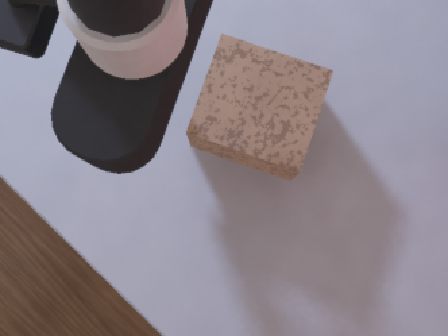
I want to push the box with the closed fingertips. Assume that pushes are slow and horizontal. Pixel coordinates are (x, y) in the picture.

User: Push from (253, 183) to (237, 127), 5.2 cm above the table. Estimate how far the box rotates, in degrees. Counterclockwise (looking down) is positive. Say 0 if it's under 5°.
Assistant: -11

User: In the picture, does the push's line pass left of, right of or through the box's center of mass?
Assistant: Left of it

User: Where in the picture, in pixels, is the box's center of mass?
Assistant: (257, 111)

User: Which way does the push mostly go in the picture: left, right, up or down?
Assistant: up
